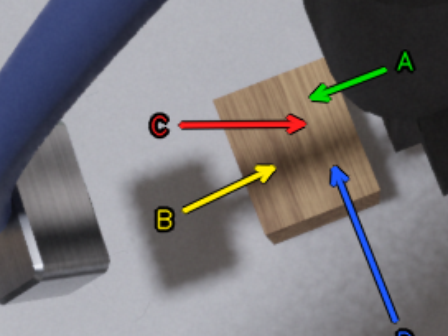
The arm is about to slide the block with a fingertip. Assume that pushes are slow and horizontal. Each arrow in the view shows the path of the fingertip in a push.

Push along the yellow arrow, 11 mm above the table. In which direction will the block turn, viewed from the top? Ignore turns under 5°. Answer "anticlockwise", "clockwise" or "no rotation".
no rotation
